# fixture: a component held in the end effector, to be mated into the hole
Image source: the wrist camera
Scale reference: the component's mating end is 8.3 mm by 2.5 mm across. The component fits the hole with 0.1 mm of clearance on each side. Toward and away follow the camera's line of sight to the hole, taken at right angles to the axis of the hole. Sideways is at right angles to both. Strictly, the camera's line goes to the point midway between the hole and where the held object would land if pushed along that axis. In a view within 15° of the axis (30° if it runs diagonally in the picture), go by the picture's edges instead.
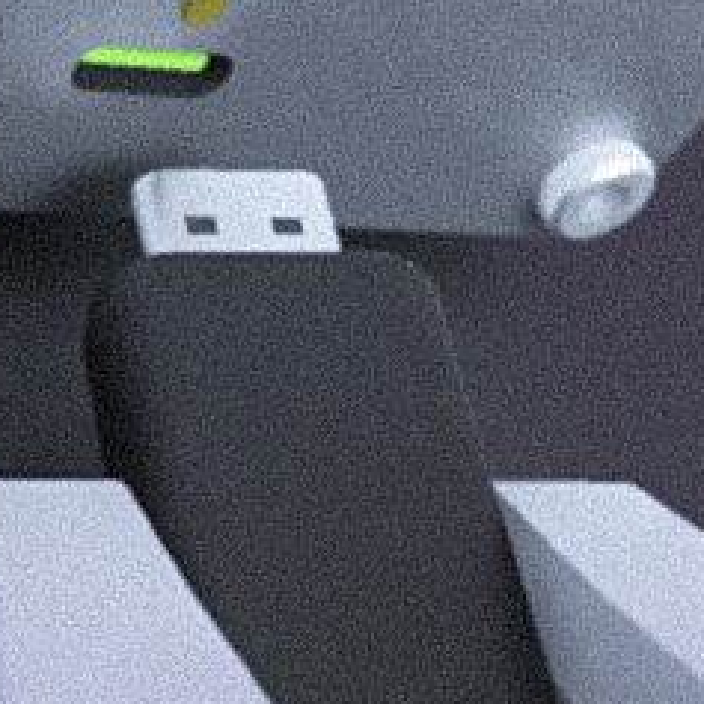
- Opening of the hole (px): (153,72)
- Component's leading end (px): (225,186)
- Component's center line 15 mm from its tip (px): (291,468)
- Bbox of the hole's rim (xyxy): [71, 45, 232, 98]
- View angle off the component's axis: 50°
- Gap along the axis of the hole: 4.0 mm
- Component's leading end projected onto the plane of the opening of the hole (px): (184,121)
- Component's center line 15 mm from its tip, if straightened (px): (395,461)
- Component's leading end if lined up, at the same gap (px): (194,138)
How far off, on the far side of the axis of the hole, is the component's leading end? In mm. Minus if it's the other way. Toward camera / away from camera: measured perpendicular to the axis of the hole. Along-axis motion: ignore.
4.6
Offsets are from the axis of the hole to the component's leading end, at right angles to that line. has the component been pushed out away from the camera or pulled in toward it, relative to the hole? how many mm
pushed out away from the camera, 4.6 mm
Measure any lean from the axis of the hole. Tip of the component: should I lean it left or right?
Left.
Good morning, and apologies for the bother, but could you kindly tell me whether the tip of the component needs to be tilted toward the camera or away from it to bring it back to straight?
Toward
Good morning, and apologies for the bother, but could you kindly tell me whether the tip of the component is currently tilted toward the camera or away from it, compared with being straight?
Away
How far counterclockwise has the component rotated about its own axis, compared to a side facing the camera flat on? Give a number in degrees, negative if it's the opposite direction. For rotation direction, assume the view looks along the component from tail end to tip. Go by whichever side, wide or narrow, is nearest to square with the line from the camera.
-19
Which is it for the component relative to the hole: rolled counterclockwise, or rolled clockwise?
Counterclockwise
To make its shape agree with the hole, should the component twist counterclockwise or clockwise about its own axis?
Clockwise
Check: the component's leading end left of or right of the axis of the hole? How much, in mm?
0.0 mm
